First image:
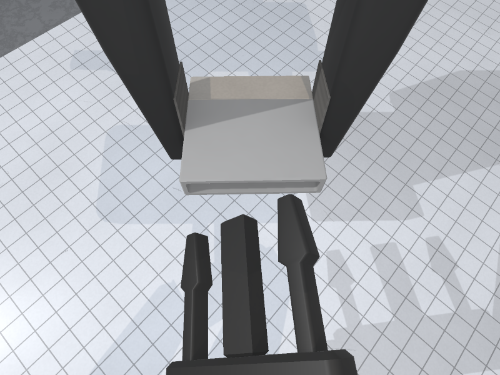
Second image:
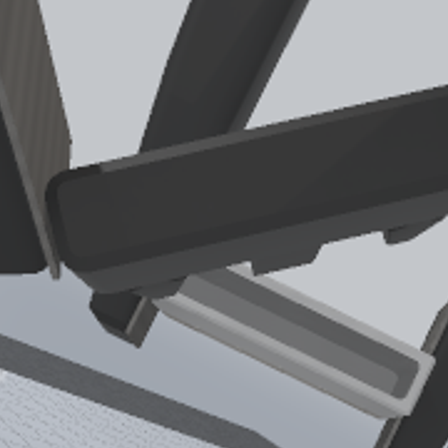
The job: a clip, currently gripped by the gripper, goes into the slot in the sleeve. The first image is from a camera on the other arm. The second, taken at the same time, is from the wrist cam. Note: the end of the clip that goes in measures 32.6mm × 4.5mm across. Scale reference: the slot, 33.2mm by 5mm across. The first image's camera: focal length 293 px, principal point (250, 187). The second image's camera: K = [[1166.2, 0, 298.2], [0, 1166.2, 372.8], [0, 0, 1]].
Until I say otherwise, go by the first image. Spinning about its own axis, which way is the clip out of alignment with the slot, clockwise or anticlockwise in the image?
It's out anticlockwise.

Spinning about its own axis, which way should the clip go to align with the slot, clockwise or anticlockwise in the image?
It should go clockwise.

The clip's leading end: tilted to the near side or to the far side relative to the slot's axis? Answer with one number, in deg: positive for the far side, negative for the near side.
0

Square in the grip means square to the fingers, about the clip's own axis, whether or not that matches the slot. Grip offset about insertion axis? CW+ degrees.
-11°

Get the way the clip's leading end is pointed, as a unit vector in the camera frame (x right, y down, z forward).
[-0.07, -0.87, 0.49]

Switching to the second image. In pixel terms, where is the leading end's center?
(278, 249)

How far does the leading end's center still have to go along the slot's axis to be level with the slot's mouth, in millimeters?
11.1 mm

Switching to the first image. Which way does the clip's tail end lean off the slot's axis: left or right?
Right

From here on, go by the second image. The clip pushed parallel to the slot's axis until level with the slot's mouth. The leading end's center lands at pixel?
(278, 265)

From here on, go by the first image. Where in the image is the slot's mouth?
(253, 187)

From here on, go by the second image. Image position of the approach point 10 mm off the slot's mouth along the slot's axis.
(285, 311)

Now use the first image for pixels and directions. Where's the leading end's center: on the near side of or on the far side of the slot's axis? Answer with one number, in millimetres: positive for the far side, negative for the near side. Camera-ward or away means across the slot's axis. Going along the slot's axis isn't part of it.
-5.5

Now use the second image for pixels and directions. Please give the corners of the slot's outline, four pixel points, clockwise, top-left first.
(167, 239), (422, 363), (403, 402), (148, 278)

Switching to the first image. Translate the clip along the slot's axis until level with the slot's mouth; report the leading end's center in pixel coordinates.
(238, 176)

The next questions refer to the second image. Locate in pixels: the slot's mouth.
(285, 320)

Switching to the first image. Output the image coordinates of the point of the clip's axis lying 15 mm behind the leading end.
(242, 292)

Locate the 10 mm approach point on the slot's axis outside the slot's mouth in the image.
(254, 224)

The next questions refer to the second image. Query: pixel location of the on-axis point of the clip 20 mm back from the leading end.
(287, 219)

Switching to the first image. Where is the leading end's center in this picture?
(238, 220)

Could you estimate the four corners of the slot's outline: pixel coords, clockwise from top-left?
(185, 183), (321, 181), (317, 191), (188, 193)
